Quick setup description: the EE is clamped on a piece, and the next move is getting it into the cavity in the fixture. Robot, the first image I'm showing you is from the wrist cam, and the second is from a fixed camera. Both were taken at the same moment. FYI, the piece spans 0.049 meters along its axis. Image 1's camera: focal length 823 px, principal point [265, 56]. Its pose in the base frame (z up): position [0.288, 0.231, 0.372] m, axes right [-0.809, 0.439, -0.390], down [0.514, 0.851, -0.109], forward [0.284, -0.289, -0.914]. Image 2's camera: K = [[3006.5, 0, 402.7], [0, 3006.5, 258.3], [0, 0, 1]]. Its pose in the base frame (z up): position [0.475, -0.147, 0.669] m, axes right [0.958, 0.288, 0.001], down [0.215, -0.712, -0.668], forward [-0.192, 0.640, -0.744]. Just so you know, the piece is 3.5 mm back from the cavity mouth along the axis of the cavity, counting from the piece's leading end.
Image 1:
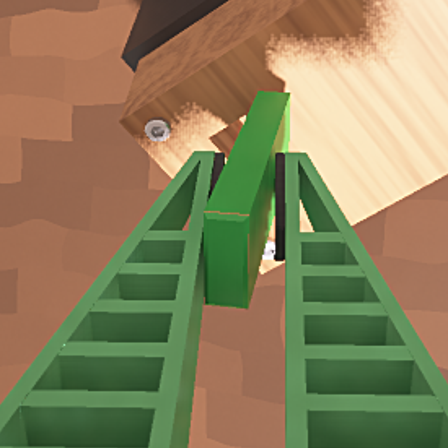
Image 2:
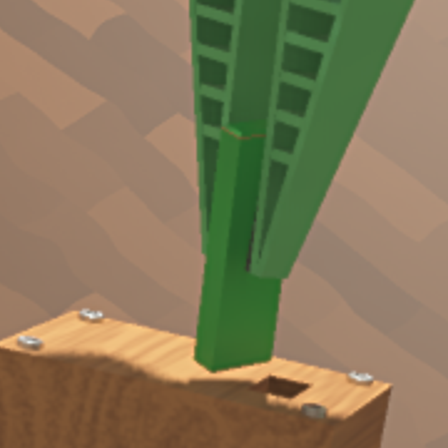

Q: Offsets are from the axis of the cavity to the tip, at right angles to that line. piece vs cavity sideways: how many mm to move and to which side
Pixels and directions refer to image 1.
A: 3.9 mm, left

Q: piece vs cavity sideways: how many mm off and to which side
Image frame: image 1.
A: 3.9 mm, right

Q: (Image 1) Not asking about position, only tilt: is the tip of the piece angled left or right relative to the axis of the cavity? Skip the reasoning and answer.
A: right

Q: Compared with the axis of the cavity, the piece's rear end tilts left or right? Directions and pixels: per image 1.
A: left

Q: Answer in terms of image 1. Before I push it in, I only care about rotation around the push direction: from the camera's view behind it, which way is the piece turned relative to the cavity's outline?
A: Clockwise

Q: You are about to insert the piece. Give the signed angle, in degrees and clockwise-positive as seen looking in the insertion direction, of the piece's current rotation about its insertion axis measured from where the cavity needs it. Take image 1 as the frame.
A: +36°

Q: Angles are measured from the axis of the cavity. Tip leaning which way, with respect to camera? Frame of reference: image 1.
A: Away from the camera.

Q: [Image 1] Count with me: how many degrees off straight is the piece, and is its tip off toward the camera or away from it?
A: 10 degrees, away from the camera.

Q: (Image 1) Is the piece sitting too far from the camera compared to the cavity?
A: No

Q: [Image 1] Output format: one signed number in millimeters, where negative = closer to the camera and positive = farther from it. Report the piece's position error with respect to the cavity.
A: -9.6
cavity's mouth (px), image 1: [252, 156]
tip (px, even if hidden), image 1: [274, 126]
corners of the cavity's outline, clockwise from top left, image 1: [208, 138], [245, 115], [296, 175], [260, 196]
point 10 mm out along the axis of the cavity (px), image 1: [251, 187]
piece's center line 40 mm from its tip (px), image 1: [236, 231]
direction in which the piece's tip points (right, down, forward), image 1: [0.14, -0.30, 0.94]
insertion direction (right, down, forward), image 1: [0.02, -0.46, 0.89]
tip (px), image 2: [232, 363]
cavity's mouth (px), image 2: [280, 387]
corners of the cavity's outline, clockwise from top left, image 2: [245, 389], [269, 374], [314, 385], [291, 399]
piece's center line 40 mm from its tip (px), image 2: [256, 168]
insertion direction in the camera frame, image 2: [-0.19, 0.97, 0.16]
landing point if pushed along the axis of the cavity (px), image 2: [228, 381]
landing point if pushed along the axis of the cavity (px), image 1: [274, 116]
